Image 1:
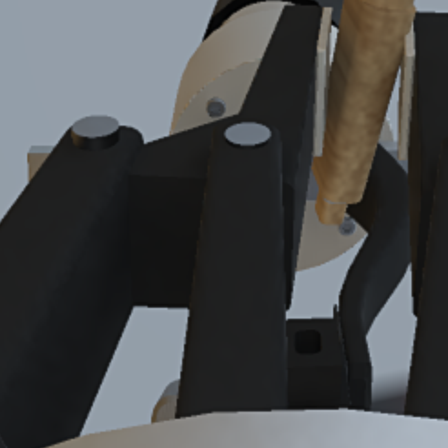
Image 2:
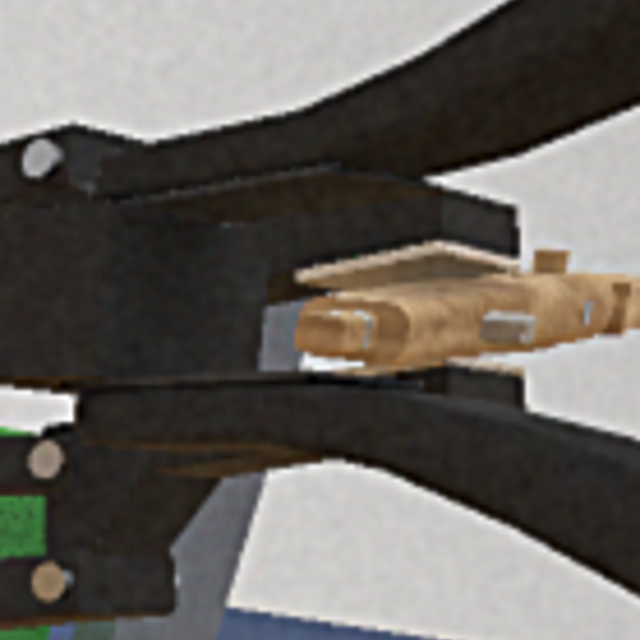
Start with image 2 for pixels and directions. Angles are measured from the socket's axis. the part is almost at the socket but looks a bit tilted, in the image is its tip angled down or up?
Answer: its tip is angled down.
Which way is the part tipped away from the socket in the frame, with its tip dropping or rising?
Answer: dropping
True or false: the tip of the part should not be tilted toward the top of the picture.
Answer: False
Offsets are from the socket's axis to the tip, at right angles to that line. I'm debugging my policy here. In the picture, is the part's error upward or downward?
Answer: Upward
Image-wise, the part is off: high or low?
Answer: High
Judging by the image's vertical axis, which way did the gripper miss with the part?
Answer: Up
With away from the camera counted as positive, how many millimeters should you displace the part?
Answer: -4.4 mm
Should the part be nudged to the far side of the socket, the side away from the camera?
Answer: No
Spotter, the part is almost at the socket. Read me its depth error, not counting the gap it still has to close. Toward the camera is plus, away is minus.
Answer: -4.4 mm
